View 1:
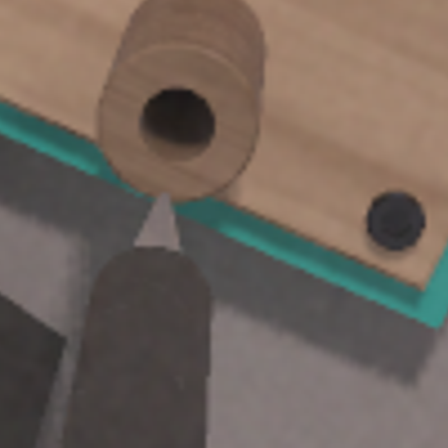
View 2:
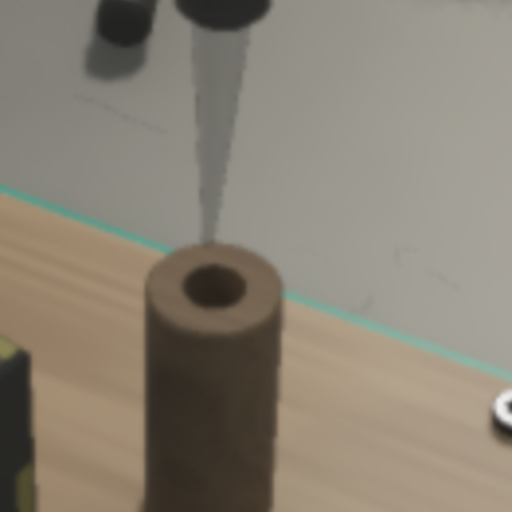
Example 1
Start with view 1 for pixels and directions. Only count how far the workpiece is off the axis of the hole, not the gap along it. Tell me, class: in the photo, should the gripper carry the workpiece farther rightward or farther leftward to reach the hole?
It should carry it farther rightward.

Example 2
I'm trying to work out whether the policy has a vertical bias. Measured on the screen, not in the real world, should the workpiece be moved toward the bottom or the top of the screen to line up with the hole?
Top

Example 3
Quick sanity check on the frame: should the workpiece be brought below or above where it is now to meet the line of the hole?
Above

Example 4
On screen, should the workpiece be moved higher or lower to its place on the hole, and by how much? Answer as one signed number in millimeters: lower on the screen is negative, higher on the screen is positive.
+3.8 mm
